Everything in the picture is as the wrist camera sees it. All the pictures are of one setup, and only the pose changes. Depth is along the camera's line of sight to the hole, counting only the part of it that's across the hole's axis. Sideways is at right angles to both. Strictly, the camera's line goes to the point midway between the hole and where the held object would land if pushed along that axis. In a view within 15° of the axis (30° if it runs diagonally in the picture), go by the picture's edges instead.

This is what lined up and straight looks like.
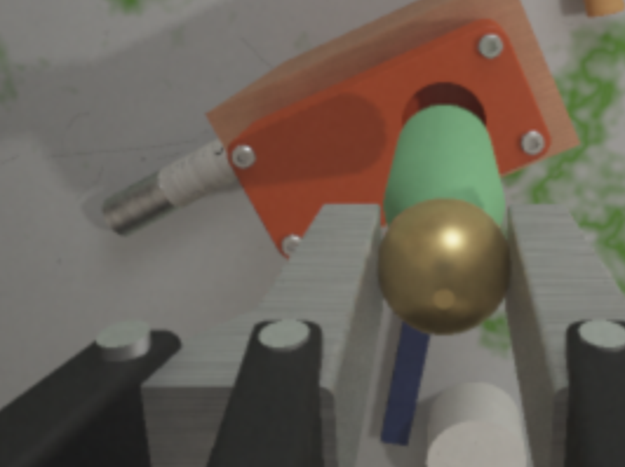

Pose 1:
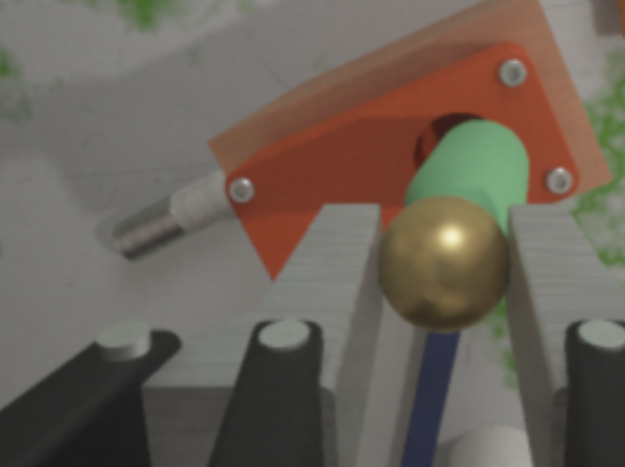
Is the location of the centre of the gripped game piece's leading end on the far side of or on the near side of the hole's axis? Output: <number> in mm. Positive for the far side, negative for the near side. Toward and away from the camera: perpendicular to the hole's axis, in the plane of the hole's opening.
-0.3
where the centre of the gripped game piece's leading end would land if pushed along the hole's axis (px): (481,157)

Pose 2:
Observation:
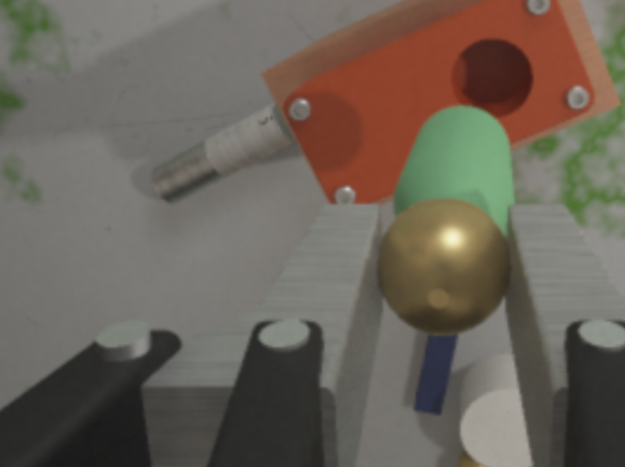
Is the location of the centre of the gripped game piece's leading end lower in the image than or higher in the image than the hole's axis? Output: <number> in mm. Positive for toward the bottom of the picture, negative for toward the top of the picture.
+10.9
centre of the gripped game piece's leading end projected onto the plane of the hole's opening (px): (462,115)

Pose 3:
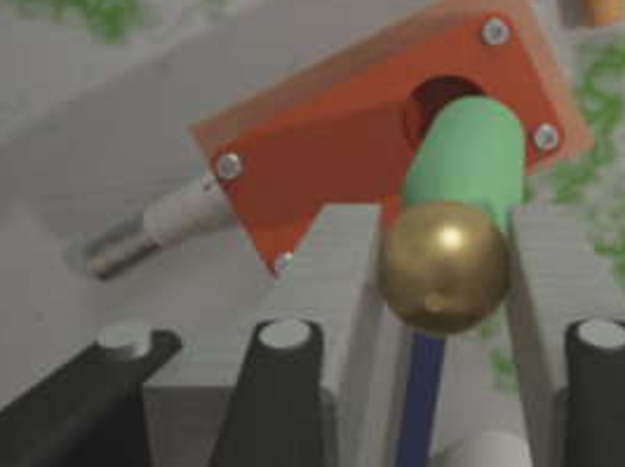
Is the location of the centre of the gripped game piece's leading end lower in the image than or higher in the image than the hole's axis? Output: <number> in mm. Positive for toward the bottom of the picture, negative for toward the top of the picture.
+3.4
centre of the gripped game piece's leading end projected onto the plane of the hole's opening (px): (473,133)

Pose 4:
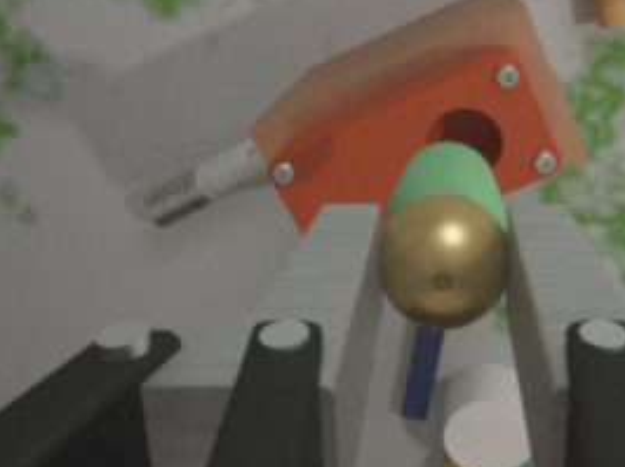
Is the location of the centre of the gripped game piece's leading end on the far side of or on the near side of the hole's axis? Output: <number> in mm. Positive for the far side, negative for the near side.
-3.7
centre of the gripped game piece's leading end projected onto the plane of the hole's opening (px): (449,133)

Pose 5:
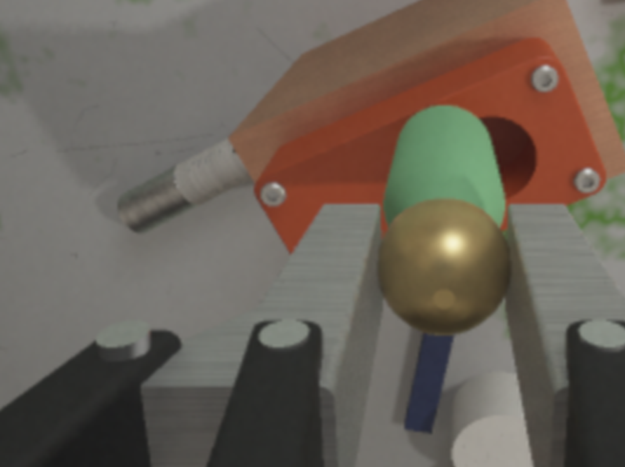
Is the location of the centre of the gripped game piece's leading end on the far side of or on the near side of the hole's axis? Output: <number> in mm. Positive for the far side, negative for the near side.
-7.1
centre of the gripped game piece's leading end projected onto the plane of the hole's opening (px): (444,137)

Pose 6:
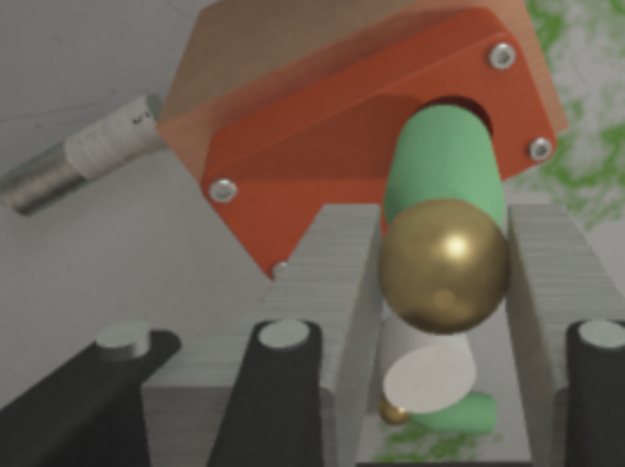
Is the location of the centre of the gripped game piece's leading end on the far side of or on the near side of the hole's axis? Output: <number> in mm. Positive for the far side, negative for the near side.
-3.0
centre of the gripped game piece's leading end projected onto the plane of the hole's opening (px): (435,131)

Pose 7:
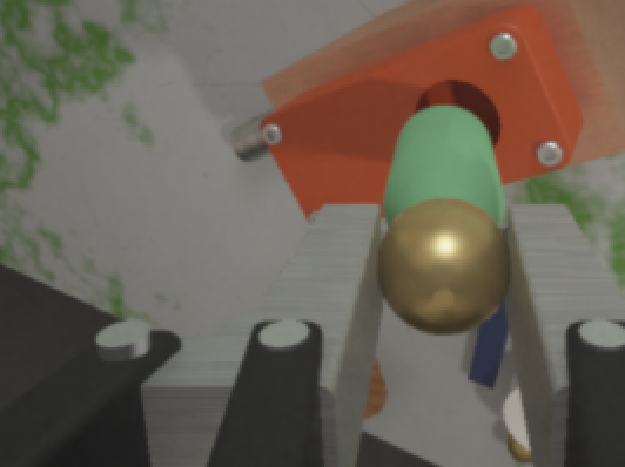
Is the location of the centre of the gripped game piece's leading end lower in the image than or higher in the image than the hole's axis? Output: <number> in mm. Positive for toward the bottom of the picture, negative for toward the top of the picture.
+0.5
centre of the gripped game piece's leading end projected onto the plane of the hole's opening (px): (464,125)
